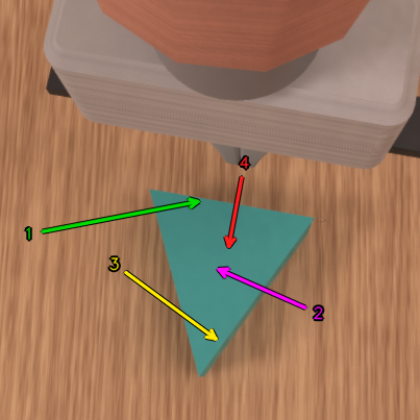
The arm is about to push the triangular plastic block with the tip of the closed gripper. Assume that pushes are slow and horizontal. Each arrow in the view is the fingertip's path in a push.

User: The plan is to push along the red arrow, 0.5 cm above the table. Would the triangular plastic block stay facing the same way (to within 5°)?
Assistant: Yes.
